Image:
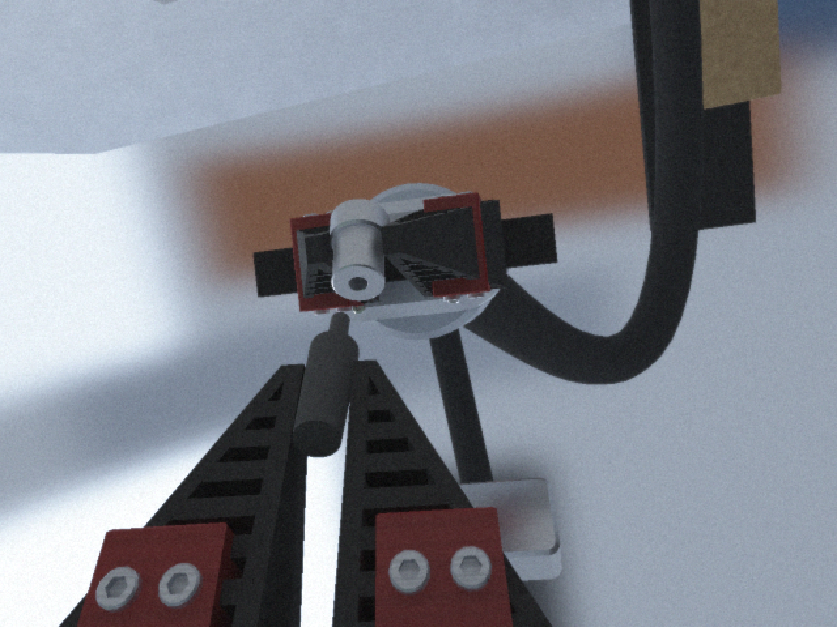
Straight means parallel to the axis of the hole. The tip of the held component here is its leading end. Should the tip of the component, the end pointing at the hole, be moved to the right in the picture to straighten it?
No
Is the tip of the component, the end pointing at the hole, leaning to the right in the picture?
Yes
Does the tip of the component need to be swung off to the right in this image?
No.
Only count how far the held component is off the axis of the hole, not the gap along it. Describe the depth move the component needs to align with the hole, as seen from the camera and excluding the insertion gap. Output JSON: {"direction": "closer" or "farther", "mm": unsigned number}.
{"direction": "farther", "mm": 2}
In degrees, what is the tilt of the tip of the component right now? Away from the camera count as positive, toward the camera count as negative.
+20°
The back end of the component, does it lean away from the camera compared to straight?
No
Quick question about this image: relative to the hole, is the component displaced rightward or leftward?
It's displaced leftward.
